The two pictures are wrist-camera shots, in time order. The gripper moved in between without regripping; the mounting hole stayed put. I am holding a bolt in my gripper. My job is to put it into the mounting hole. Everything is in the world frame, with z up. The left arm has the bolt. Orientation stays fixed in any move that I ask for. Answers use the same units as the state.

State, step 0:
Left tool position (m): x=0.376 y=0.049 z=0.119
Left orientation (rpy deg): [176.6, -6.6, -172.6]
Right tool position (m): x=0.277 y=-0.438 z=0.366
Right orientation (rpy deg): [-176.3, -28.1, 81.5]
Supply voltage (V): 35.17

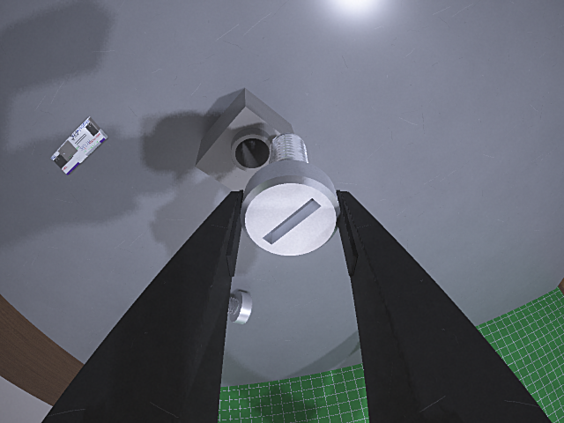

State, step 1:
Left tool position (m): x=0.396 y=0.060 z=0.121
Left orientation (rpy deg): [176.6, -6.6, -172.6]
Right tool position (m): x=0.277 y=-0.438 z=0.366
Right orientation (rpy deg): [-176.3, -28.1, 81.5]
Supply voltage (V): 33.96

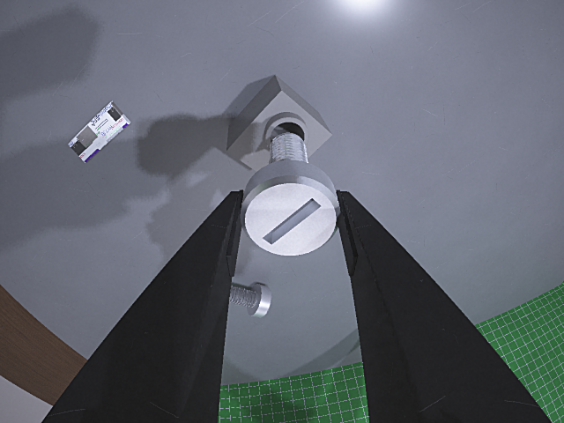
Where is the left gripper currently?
x=0.396 y=0.060 z=0.121

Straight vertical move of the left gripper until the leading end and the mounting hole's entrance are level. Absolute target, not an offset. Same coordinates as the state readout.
x=0.396 y=0.060 z=0.101

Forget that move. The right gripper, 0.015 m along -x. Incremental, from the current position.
x=-0.015 y=0.000 z=0.000

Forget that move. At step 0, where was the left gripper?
x=0.376 y=0.049 z=0.119
